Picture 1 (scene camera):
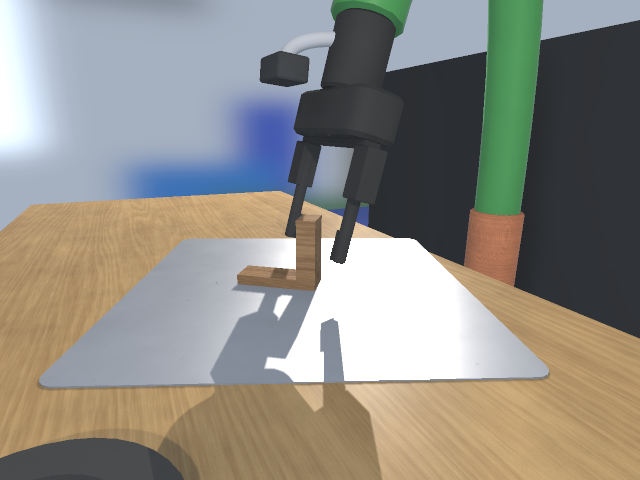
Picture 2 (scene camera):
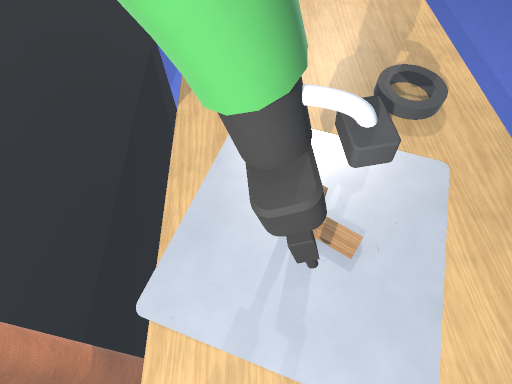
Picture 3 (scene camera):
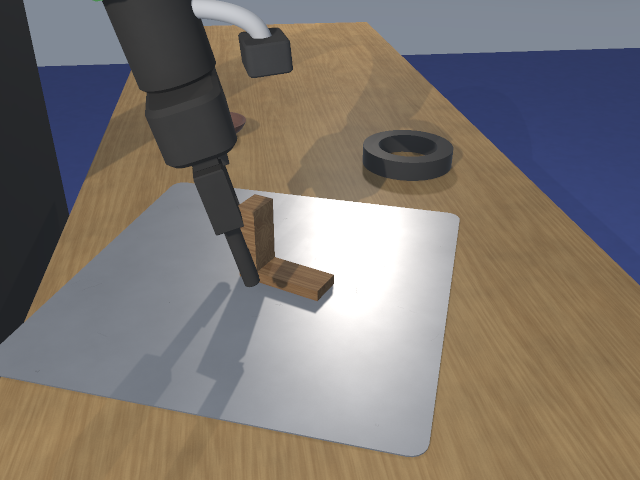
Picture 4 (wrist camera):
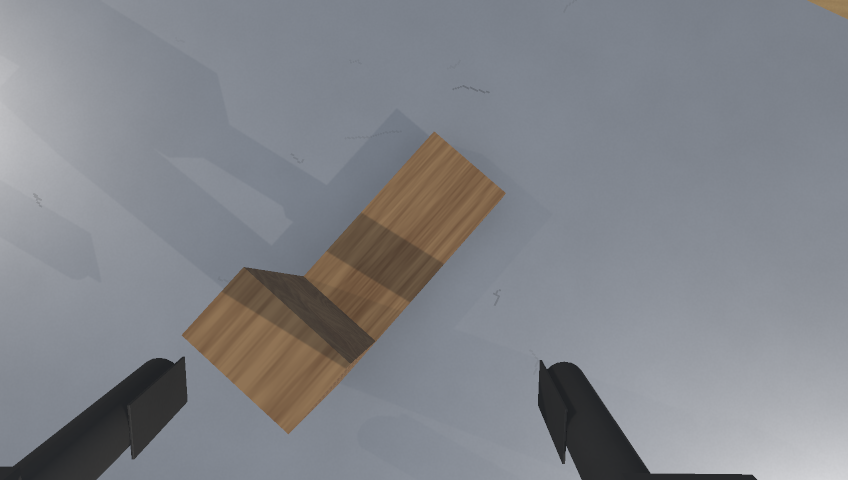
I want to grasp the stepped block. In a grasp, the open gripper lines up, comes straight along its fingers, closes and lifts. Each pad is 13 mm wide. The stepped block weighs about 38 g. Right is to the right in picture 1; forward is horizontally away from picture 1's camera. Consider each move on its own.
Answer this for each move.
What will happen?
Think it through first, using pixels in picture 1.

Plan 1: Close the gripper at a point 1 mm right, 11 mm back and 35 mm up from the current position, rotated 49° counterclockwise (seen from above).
Open fingertips: (266, 215) and (359, 220)
Their height above the table: 70 mm
Way in: clear.
The fingers overlap it by 4 mm from their tips.
Width at the pads: 19 mm
Once gripped, the pads press on it head-on.
Weight: about 38 g
Center of mass: (296, 260)
The pads can hold that.
Answer: It's held firmly, and lifts cleanly.

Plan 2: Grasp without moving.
Open fingertips: (292, 237) and (334, 260)
Their height above the table: 34 mm
Way in: clear.
The fingers overlap it by 38 mm from their tips.
They meet a corner or a slope.
That's too steep for friction to hold.
Answer: It slips out as the fingers close.

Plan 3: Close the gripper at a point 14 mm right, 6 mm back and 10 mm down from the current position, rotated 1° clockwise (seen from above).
Open fingertips: (304, 246) and (347, 272)
Their height above the table: 25 mm
Way in: clear.
The fingers overlap it by 12 mm from their tips.
They only catch its edge, so the first finger pushes it aside.
Answer: A finger catches its edge, and pushes it aside.

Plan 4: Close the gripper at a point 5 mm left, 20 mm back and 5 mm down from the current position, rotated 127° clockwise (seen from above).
Open fingertips: (260, 255) and (352, 260)
Their height above the table: 29 mm
Way in: clear.
The fingers overlap it by 46 mm from their tips.
Width at the pads: 19 mm
Once gripped, the pads press on it head-on.
Weight: about 38 g
Center of mass: (296, 260)
The pads can hold that.
Answer: It's held firmly, and lifts cleanly.

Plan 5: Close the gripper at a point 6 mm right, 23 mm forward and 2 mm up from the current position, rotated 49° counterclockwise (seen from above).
Open fingertips: (276, 237) and (360, 243)
Their height above the table: 37 mm
Way in: clear.
Between the pads: nothing. They close 23 mm to the side of it.
Answer: The fingers miss it, and close on air.
